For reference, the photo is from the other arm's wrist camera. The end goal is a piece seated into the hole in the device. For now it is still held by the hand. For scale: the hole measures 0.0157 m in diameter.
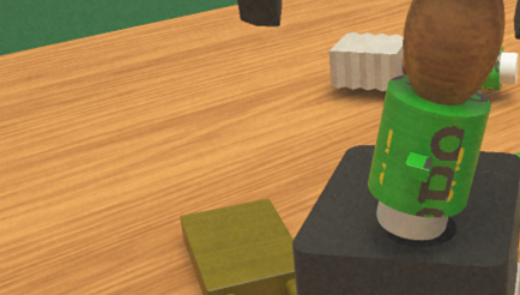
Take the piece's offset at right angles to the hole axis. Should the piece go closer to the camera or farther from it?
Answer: Farther
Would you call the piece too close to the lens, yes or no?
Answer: Yes
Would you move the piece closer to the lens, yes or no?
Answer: No
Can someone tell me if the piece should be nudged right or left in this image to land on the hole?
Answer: It should be nudged right.
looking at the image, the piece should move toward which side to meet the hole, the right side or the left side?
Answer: the right side
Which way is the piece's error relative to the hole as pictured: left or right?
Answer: Left
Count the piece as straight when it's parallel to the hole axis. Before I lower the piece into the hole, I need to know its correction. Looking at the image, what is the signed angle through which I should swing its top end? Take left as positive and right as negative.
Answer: 12.3°
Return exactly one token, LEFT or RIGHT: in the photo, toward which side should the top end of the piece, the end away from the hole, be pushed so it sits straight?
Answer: LEFT
